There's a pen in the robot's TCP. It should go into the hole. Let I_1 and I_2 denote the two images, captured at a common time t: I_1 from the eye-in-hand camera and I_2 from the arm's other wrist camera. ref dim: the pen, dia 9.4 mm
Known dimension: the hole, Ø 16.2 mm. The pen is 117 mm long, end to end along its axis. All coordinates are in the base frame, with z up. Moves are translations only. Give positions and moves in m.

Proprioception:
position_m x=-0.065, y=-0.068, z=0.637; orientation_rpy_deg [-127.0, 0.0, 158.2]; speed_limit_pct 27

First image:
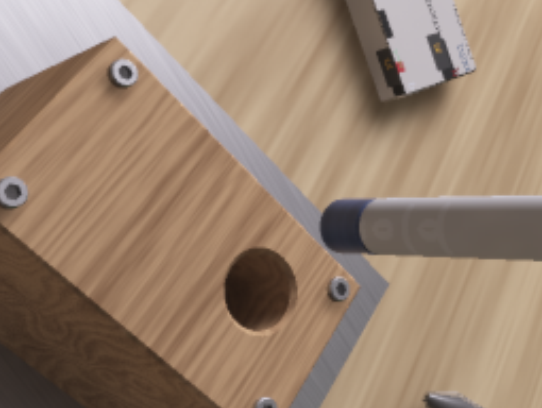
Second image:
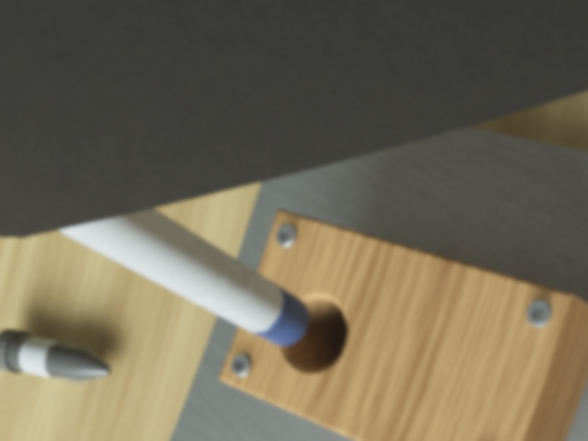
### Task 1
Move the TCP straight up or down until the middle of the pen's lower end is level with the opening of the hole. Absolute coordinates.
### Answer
x=-0.065, y=-0.068, z=0.595
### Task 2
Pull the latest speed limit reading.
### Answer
27%
